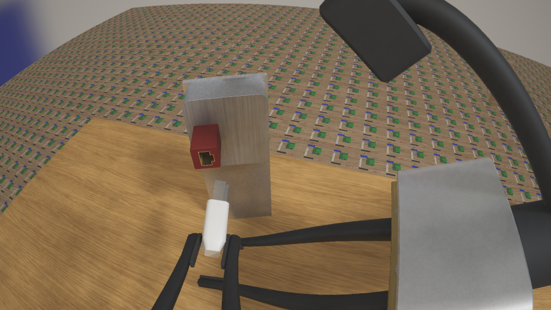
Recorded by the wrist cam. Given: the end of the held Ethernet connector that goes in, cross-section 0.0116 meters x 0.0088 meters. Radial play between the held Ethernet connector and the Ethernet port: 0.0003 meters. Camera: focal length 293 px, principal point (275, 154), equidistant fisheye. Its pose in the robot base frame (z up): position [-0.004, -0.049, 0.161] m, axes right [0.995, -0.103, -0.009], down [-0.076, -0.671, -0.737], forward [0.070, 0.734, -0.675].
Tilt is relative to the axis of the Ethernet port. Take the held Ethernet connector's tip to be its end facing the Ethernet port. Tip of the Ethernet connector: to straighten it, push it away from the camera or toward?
Away
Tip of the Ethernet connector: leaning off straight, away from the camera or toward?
Toward
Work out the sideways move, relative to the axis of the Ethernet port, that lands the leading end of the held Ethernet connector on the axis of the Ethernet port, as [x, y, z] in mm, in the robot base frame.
[-10.6, -0.1, 0.1]
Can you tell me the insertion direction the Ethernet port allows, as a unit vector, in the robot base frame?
[-0.01, 1.00, 0.00]
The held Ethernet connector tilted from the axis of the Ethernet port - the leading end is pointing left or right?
Right
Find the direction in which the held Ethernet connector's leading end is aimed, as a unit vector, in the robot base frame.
[0.10, 0.98, 0.16]
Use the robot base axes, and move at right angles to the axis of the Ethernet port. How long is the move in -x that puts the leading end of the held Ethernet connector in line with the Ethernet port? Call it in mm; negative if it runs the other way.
11
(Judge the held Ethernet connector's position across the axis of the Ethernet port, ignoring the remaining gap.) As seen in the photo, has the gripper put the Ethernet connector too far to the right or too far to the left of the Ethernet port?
It has put it too far to the right.
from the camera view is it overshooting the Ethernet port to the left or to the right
to the right
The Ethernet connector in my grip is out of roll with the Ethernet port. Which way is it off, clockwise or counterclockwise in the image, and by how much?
Clockwise, by 15°.
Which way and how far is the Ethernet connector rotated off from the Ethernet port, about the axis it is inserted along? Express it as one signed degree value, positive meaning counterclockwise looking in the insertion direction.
-15°
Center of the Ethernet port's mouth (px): (205, 158)
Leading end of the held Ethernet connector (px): (219, 185)
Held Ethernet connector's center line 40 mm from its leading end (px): (213, 245)
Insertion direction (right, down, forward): [-0.12, -0.67, 0.73]
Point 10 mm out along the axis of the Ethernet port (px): (204, 168)
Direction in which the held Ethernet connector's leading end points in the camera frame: [0.00, -0.78, 0.62]
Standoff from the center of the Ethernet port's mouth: 26 mm
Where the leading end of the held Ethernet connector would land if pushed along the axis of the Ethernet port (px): (220, 157)
